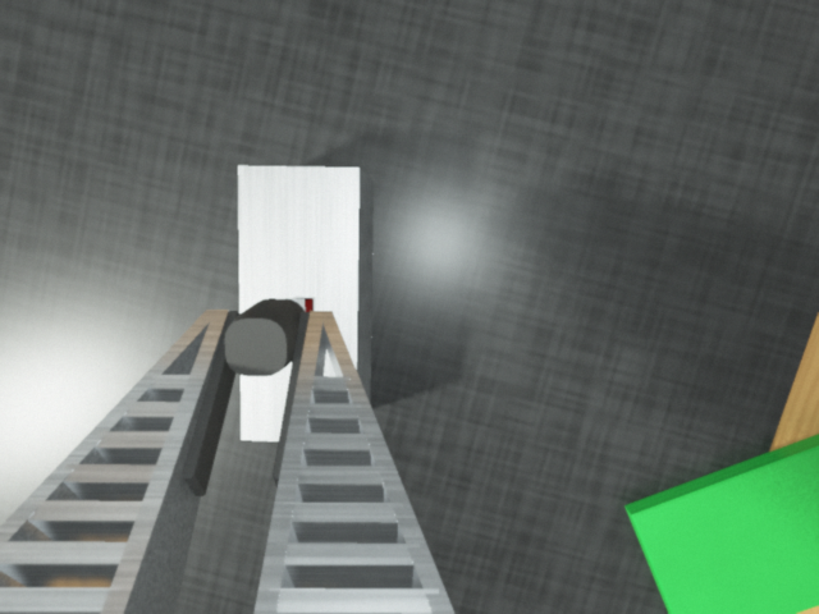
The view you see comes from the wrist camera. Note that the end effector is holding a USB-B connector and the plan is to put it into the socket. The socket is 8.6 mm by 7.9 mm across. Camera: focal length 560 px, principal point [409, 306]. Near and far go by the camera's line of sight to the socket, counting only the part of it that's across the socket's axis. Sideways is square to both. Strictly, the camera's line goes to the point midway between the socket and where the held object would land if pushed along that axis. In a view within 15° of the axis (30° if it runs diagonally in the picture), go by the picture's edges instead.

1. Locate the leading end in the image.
[289, 314]

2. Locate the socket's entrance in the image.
[299, 313]

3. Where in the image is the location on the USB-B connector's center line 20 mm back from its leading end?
[270, 333]

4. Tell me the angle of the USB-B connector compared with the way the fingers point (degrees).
38

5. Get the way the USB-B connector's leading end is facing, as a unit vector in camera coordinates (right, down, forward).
[-0.02, -0.18, 0.98]

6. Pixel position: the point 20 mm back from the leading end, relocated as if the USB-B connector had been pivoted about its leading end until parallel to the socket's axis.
[263, 327]

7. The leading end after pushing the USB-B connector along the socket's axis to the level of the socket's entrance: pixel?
[308, 305]

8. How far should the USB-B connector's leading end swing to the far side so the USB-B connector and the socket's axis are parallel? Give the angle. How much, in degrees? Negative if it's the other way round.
-2

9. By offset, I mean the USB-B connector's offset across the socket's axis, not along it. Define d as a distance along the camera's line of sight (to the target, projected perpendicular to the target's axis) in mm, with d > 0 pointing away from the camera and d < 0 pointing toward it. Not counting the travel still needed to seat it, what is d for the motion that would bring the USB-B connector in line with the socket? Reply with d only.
3.2

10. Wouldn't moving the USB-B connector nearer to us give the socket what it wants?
No

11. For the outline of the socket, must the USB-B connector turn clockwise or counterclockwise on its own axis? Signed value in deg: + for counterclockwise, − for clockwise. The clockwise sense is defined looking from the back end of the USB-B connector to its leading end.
0

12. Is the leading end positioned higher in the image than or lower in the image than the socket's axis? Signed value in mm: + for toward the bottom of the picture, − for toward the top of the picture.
-0.8

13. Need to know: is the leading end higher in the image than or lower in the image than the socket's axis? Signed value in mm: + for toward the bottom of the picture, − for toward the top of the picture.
-0.8

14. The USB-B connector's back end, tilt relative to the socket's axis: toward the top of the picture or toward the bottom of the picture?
down

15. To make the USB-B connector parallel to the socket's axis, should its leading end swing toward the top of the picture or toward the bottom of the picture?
down
